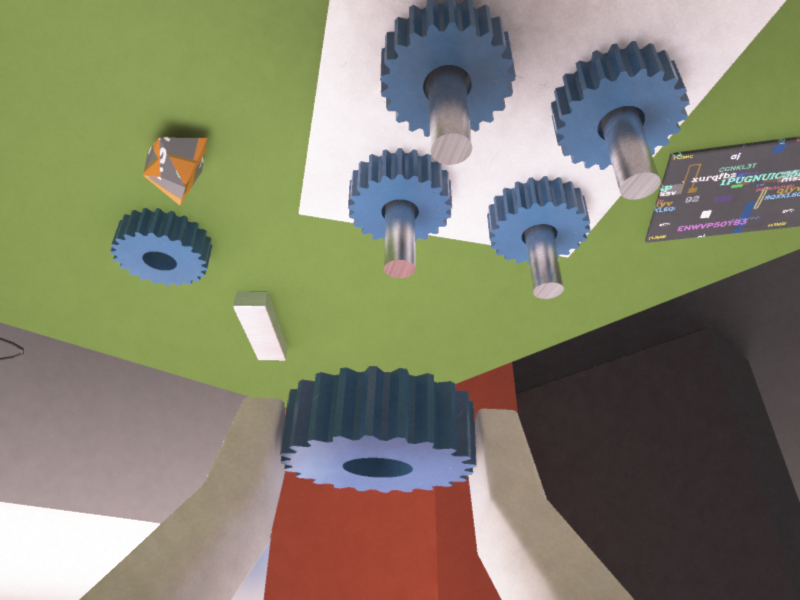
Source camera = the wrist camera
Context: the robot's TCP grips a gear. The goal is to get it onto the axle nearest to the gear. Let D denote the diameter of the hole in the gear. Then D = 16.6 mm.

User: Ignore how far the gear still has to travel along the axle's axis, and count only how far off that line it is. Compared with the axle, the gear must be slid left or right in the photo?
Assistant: Right
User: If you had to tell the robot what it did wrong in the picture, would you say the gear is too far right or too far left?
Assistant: I'd say it's too far left.
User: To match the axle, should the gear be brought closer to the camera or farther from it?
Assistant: Closer
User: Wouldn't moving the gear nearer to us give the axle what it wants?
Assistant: Yes
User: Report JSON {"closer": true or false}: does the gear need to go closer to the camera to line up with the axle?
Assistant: {"closer": true}
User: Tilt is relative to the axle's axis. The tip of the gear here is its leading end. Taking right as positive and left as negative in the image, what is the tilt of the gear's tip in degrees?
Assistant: 2°
